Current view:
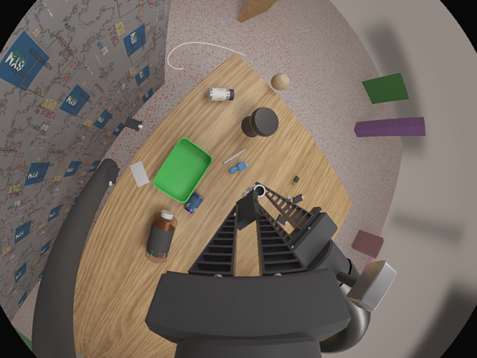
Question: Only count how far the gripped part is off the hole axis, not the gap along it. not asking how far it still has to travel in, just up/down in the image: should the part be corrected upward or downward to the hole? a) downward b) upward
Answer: b
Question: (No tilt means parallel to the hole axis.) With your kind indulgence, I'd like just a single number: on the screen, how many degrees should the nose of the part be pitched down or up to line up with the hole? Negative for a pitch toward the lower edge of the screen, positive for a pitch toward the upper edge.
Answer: -31°
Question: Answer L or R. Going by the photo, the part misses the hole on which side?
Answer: L
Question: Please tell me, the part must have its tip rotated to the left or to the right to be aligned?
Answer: To the left.
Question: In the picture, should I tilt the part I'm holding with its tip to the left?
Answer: Yes
